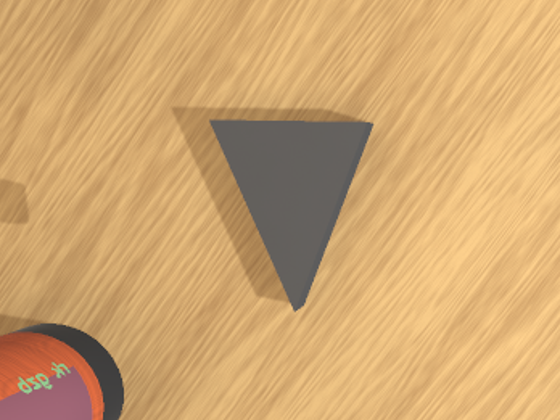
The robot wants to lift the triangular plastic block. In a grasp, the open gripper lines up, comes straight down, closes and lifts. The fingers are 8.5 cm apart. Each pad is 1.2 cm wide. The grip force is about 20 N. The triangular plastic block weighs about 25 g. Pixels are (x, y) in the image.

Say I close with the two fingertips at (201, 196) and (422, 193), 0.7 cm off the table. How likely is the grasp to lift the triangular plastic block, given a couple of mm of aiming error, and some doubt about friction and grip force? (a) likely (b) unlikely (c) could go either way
a
